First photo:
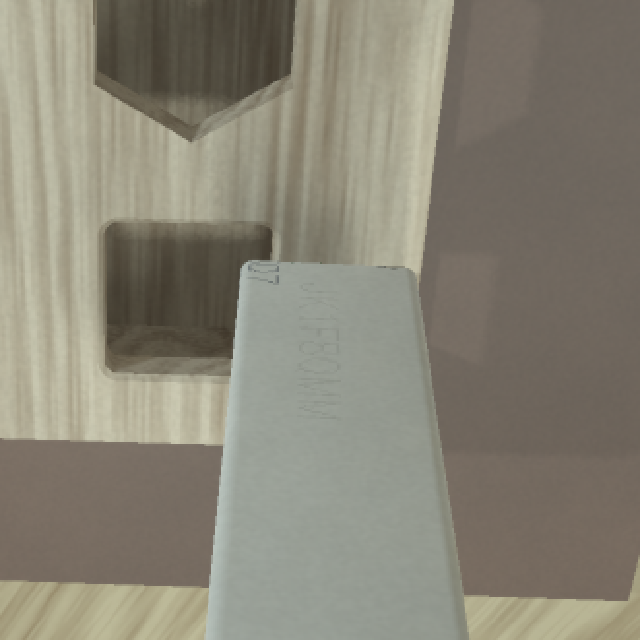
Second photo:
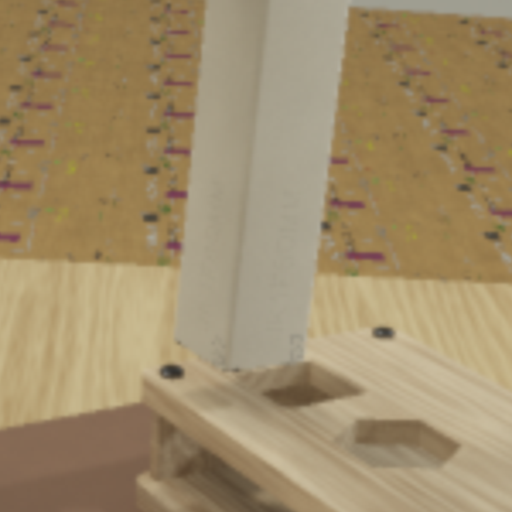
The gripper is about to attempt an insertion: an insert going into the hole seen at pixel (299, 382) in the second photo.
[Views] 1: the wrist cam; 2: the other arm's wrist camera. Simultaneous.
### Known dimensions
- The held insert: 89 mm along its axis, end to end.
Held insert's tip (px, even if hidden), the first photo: (322, 339)
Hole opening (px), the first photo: (186, 303)
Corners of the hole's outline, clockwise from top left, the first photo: (103, 223), (275, 227), (265, 379), (104, 375)
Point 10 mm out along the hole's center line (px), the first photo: (185, 340)
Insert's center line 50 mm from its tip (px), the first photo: (326, 603)
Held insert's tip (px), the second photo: (238, 352)
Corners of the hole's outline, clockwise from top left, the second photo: (231, 372), (310, 357), (367, 391), (286, 408)
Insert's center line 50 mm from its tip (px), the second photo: (266, 101)
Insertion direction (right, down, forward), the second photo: [-0.09, 0.92, 0.39]
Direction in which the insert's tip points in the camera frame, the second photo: [-0.13, 0.93, 0.35]
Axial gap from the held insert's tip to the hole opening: 9 mm
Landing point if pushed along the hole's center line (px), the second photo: (235, 395)
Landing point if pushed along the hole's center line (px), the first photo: (317, 305)

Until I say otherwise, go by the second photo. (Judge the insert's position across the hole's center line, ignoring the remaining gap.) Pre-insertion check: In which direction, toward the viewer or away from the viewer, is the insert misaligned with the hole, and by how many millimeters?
Toward the viewer, 9 mm

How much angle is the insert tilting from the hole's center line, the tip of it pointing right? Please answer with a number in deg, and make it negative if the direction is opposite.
-2

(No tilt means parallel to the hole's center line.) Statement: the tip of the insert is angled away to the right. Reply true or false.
false

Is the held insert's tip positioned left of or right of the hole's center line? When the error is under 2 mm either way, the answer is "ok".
Left

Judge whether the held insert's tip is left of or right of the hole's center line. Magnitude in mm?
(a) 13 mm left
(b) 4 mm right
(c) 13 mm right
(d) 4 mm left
a

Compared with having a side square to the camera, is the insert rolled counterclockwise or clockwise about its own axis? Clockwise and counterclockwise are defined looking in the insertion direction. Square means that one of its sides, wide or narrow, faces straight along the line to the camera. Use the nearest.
Counterclockwise

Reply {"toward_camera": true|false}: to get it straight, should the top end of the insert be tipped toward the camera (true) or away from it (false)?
{"toward_camera": true}

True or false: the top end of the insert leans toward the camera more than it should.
False
